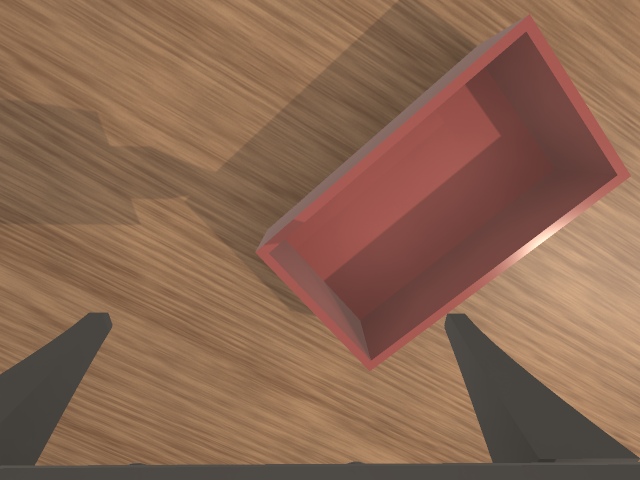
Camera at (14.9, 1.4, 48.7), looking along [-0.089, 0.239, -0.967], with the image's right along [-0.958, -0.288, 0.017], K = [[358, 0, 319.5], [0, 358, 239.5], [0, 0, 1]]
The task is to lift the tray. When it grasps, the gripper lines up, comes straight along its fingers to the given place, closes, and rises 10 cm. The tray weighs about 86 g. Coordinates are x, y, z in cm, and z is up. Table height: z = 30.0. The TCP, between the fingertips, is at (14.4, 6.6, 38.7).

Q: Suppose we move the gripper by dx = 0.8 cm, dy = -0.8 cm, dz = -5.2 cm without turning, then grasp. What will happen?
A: It's held firmly, and lifts cleanly.

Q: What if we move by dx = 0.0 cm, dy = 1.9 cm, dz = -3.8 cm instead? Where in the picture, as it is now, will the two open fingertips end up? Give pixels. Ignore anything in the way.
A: (153, 315) and (396, 316)
